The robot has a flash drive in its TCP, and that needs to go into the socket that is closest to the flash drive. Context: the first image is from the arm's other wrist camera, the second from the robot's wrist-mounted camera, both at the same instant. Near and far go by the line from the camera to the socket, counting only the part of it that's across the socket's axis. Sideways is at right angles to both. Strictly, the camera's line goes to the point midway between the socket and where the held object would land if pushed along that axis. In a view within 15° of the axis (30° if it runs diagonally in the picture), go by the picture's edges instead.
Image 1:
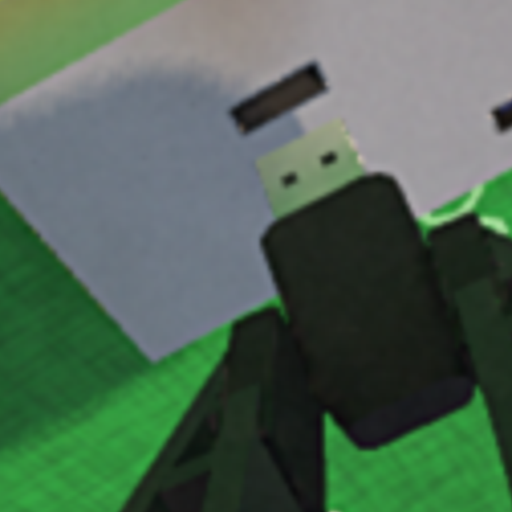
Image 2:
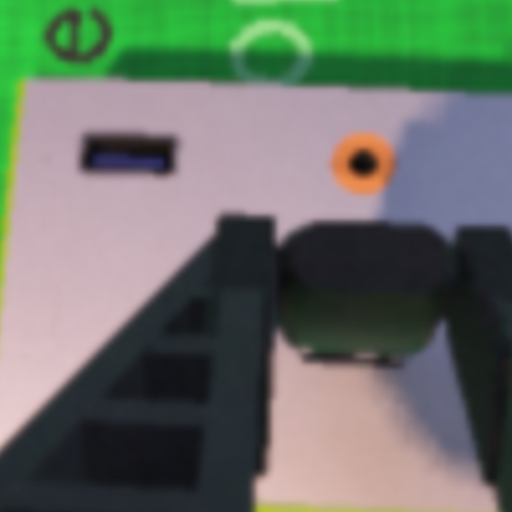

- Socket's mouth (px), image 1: (278, 99)
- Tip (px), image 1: (302, 148)
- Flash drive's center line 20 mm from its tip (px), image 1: (351, 266)
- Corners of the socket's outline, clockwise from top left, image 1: (227, 110), (314, 61), (328, 88), (243, 135)
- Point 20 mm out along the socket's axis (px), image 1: (329, 201)
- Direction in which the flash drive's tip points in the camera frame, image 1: [-0.26, -0.73, 0.63]
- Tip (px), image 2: (352, 336)
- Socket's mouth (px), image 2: (354, 342)
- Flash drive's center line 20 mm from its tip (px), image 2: (359, 302)
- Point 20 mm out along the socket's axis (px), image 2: (351, 313)
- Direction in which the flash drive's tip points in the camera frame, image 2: [0.02, 0.23, 0.97]
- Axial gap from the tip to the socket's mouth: 11.3 mm
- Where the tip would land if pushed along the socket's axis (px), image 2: (353, 351)
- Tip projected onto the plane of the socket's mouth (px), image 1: (275, 93)
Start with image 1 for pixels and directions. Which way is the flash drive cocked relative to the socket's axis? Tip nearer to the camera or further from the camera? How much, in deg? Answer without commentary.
Nearer, 1 degree
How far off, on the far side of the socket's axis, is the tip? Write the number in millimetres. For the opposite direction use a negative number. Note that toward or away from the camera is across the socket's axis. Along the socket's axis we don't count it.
-1.2
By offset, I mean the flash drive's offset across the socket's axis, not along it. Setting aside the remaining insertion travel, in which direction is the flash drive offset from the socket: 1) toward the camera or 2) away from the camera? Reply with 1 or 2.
1
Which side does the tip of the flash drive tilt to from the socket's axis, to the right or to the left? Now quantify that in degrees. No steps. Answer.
Right, 3 degrees
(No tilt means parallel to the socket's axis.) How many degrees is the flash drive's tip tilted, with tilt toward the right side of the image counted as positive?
3°
